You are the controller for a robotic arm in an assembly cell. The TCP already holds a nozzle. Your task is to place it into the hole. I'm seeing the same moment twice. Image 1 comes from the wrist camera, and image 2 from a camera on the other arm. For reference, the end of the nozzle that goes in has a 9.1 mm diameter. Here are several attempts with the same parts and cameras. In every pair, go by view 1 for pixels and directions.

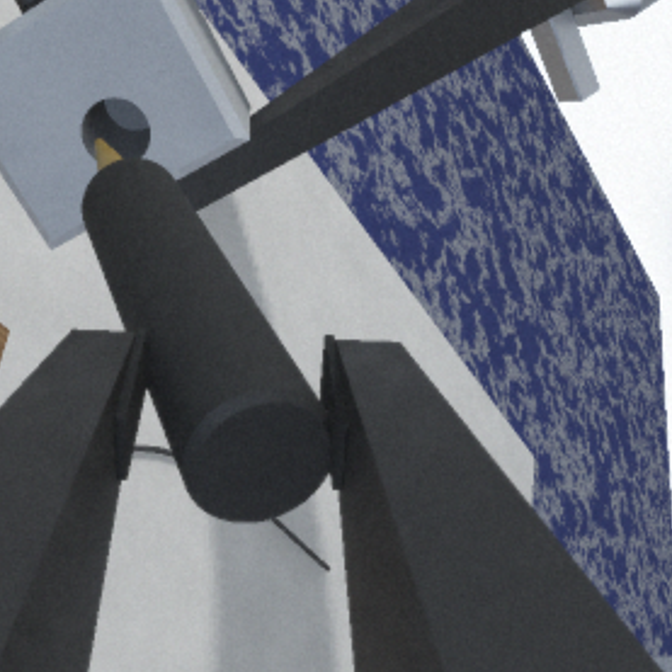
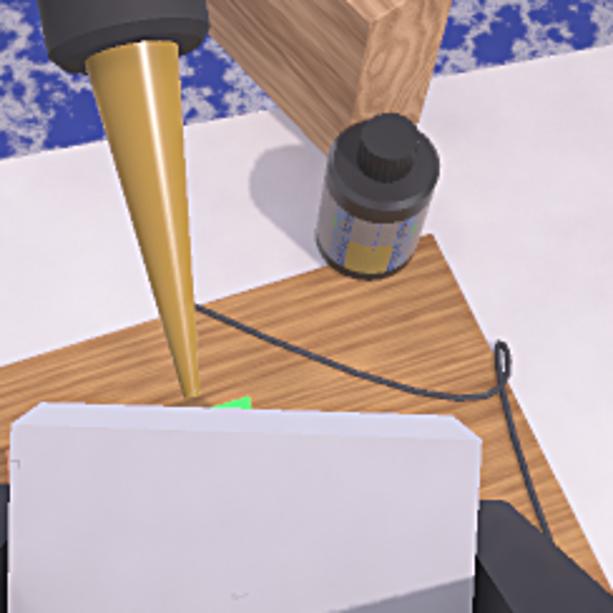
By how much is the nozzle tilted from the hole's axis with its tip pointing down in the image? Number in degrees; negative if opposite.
-4

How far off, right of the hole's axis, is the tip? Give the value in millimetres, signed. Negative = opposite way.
-2.6

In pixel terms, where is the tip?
(99, 143)

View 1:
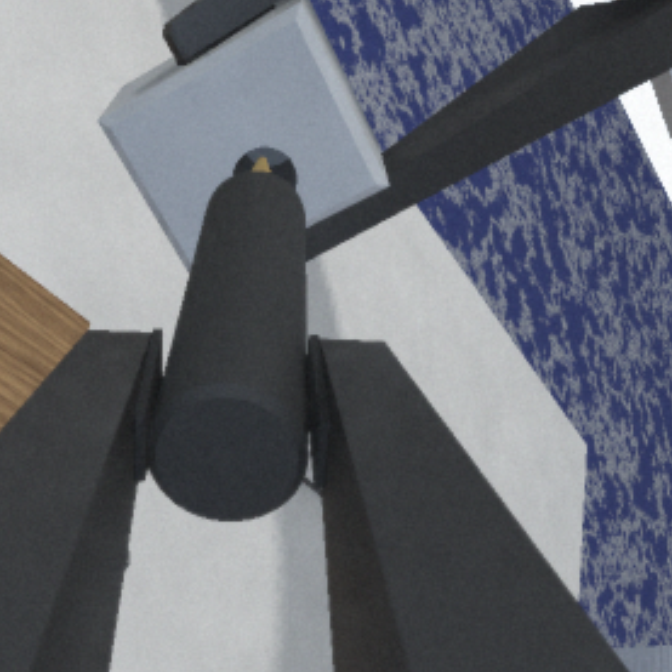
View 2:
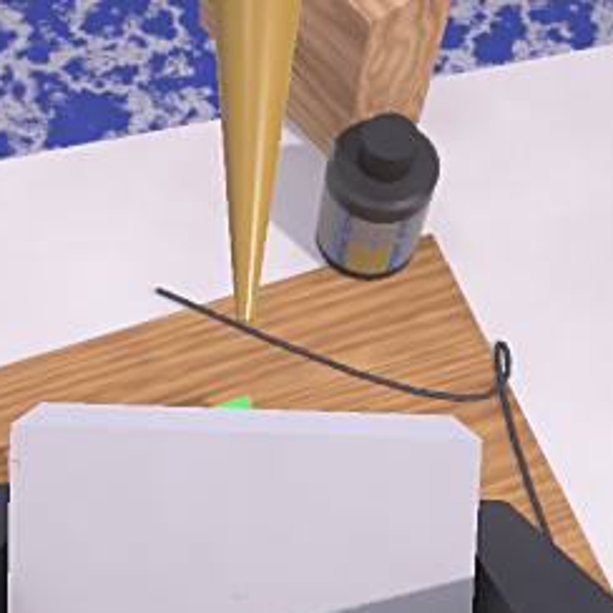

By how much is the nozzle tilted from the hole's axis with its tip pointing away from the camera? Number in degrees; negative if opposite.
0

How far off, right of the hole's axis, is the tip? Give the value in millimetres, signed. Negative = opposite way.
-0.8

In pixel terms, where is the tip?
(262, 161)

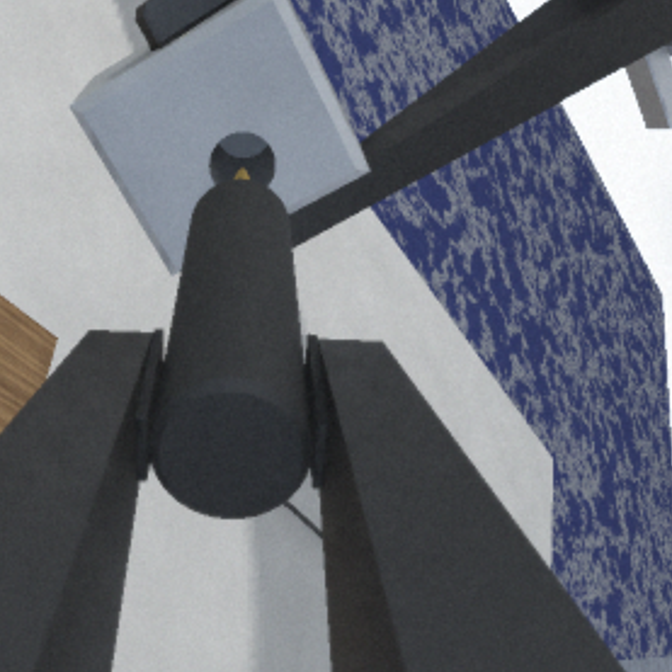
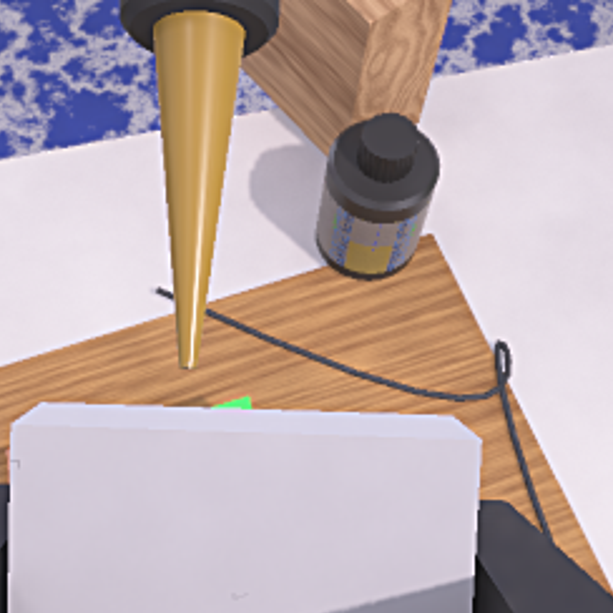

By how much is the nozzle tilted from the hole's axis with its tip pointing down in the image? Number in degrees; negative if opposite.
0

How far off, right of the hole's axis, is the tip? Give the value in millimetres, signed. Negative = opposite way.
0.0

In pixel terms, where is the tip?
(242, 173)

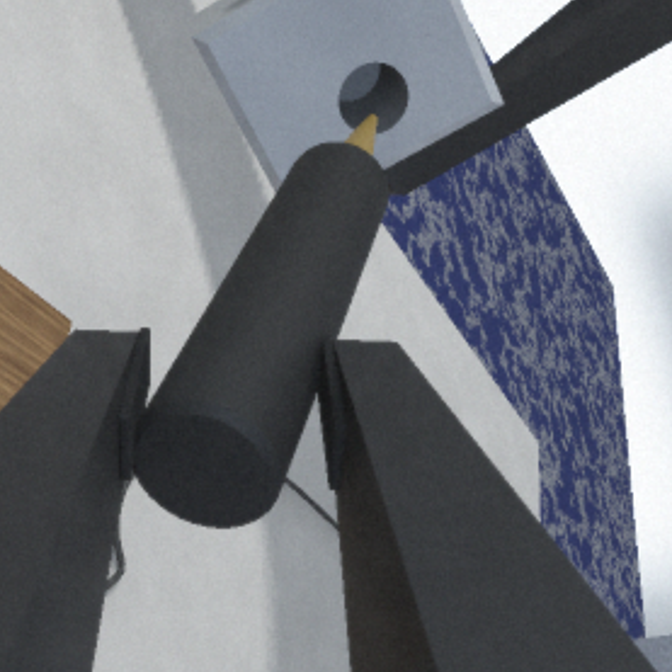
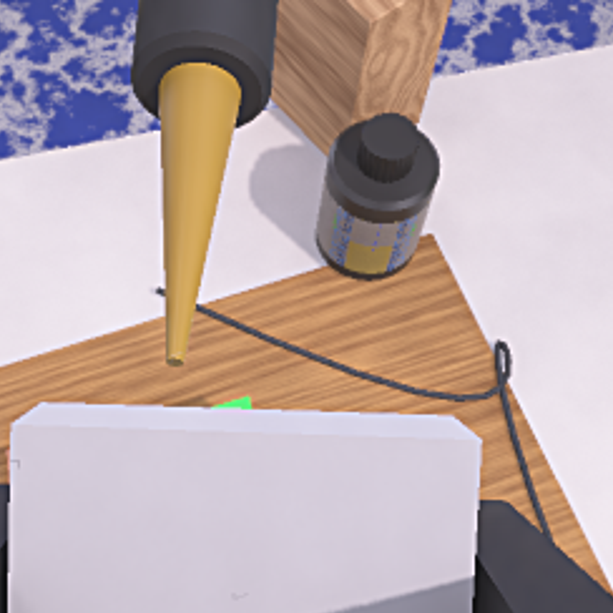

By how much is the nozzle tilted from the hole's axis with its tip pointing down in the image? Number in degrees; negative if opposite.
-7

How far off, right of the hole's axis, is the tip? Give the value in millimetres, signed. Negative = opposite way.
-1.0

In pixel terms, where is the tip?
(372, 119)

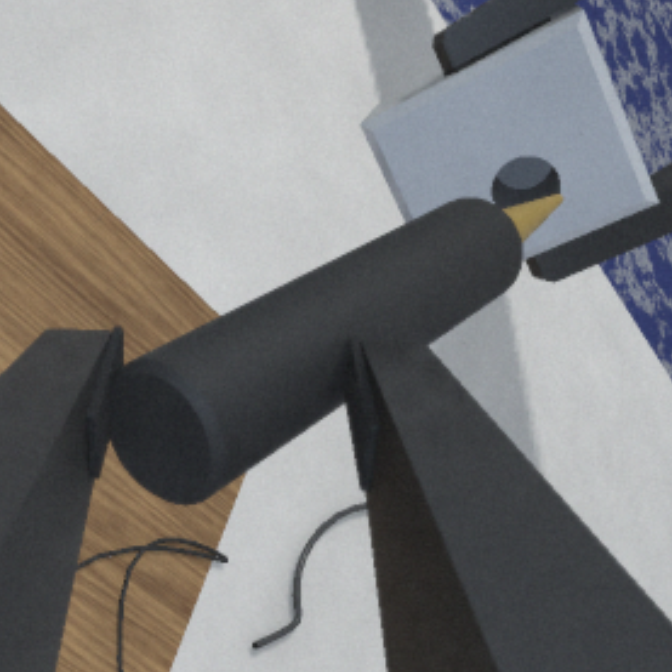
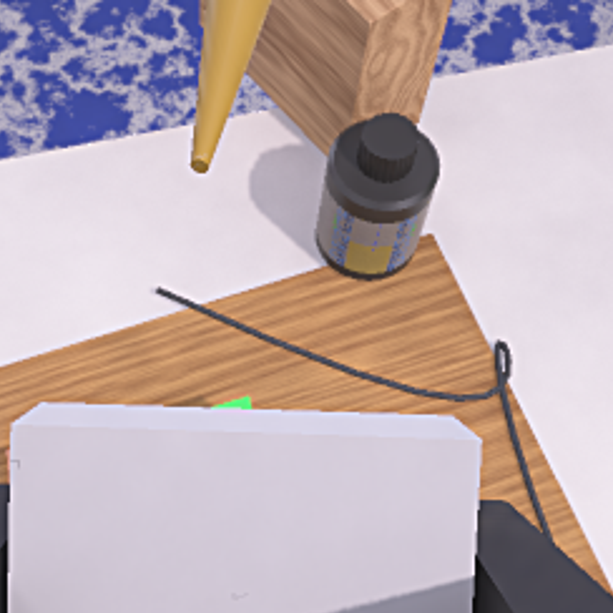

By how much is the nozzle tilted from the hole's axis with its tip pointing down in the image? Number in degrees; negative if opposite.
-3

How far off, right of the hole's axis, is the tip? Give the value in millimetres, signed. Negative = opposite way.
4.4

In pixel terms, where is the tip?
(558, 199)
